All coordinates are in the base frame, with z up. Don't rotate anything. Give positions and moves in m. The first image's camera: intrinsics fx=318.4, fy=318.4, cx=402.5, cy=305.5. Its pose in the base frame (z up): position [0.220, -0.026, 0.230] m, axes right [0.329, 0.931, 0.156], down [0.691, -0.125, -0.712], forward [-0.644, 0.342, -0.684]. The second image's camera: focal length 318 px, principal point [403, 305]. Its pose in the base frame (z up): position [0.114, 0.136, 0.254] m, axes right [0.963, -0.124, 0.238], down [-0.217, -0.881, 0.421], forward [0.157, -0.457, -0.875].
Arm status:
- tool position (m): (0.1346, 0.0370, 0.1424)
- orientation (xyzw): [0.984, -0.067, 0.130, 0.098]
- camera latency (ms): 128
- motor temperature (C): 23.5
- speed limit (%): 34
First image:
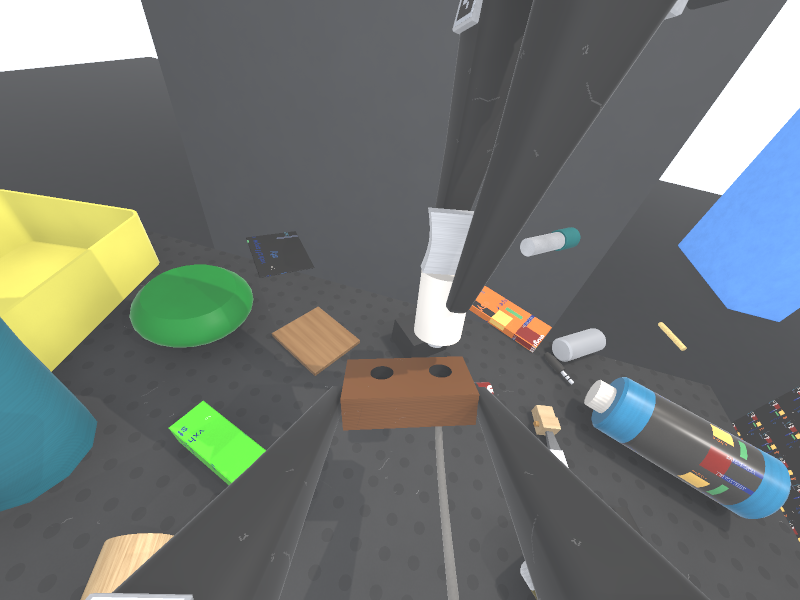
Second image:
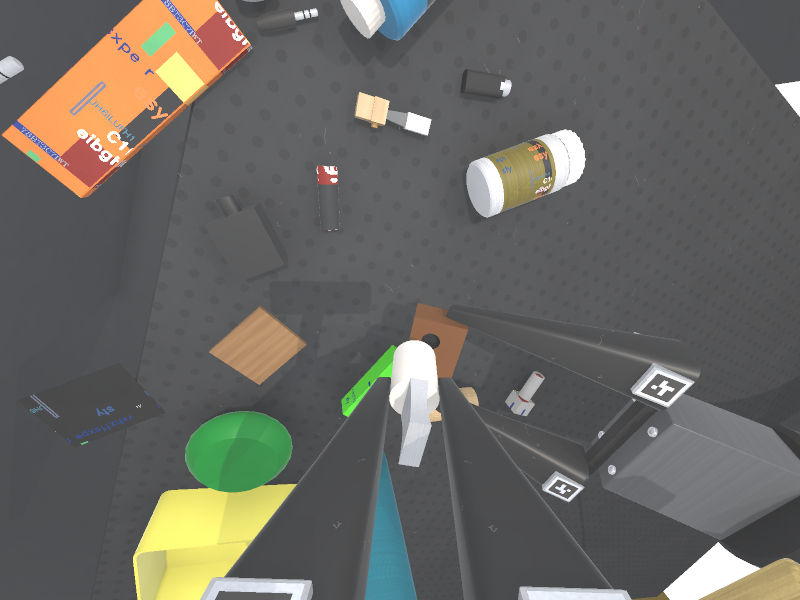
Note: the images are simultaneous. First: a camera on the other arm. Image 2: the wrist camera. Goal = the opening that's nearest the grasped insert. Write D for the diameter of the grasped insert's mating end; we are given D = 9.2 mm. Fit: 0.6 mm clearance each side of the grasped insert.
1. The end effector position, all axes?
(0.1346, 0.0370, 0.1424)

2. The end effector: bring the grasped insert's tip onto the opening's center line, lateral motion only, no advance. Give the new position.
(0.1418, 0.0361, 0.1454)
